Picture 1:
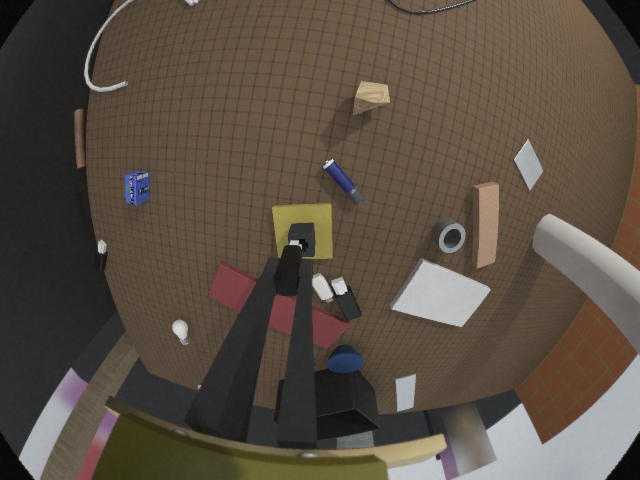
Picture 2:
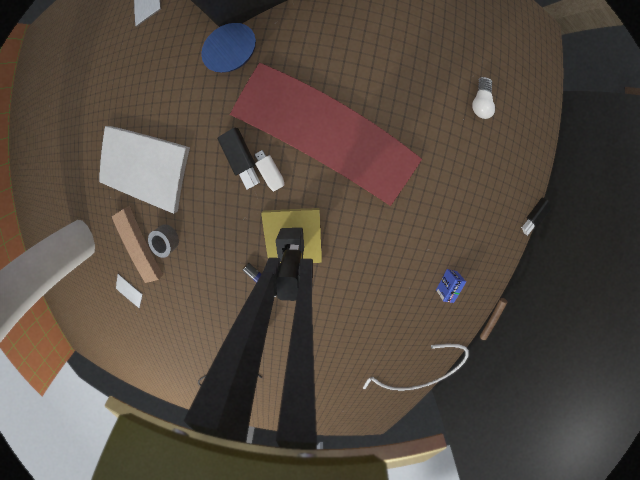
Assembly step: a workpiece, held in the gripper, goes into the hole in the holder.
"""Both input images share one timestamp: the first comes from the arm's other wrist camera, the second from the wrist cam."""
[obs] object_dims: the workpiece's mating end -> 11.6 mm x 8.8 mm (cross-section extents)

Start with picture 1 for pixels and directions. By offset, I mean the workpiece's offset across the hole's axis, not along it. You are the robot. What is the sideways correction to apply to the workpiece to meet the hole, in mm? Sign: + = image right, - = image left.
+4.9 mm

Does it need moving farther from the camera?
No.

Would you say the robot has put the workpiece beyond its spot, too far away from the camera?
Yes
